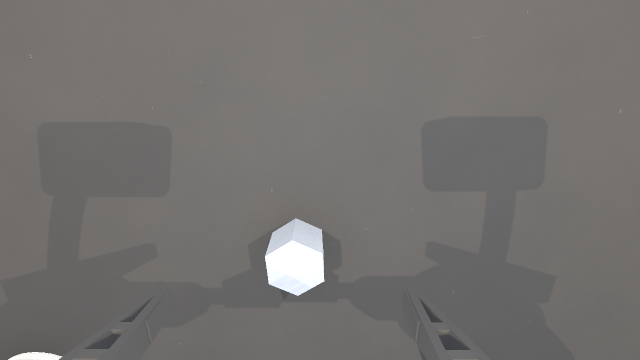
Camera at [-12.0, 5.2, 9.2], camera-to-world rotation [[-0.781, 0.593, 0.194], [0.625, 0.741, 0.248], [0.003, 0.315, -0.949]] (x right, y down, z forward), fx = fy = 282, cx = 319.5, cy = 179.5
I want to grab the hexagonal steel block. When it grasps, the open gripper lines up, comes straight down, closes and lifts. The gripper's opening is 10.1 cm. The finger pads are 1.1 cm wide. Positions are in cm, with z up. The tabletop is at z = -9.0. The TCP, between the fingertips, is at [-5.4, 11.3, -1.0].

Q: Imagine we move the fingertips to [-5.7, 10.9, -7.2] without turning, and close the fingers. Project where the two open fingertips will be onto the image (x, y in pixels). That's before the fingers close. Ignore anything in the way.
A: [219, 222] and [375, 223]

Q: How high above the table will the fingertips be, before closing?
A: 1.8 cm

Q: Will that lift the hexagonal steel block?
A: No

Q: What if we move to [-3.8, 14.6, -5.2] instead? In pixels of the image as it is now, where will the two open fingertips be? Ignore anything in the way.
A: [230, 296] and [391, 296]

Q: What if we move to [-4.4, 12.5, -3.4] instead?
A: [199, 289] and [385, 289]
